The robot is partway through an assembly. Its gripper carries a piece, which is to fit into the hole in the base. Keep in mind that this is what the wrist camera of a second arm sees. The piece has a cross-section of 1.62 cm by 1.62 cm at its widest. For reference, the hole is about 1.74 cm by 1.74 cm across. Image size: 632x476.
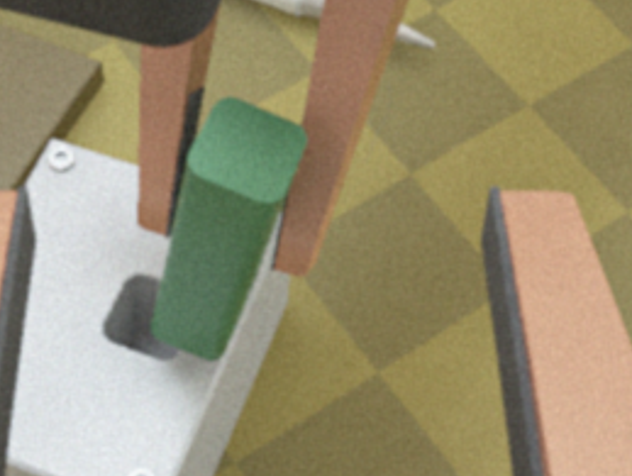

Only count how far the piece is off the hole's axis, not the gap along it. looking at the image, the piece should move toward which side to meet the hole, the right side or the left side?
the left side

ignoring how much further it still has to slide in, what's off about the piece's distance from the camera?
it's too close

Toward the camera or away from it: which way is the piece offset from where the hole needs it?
Toward

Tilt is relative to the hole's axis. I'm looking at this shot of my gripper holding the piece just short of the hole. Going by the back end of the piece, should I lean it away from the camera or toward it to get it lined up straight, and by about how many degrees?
Away from the camera, 6°

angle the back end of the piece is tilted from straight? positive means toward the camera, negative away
+6°

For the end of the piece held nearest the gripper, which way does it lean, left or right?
right

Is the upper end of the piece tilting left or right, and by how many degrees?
Right, 8 degrees
